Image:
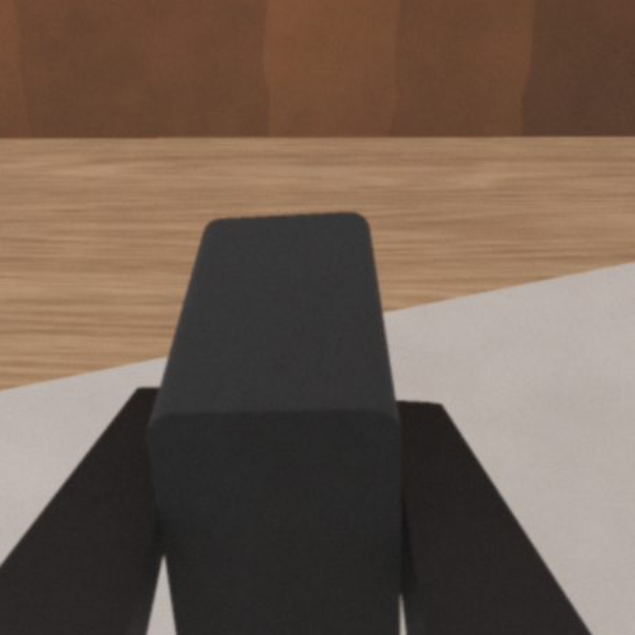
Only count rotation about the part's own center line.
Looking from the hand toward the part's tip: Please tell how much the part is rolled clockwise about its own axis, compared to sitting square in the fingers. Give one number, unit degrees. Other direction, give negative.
-5
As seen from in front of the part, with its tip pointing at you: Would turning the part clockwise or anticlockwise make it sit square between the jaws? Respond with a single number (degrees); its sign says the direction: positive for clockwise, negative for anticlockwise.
-5
